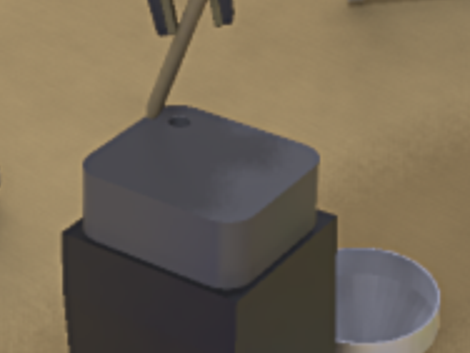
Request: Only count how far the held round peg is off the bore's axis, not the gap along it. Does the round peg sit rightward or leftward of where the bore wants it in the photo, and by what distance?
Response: Leftward, 7.7 mm
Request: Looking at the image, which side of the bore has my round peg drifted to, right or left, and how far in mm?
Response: Left, 7.7 mm
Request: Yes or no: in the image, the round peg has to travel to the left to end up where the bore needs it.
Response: No
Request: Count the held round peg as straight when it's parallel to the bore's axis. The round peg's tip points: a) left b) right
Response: a
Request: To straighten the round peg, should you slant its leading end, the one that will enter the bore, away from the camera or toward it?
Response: toward
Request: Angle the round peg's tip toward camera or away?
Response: toward
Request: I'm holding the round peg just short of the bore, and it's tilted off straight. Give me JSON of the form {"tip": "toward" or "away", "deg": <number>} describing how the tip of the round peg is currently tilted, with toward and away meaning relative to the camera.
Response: {"tip": "away", "deg": 15}
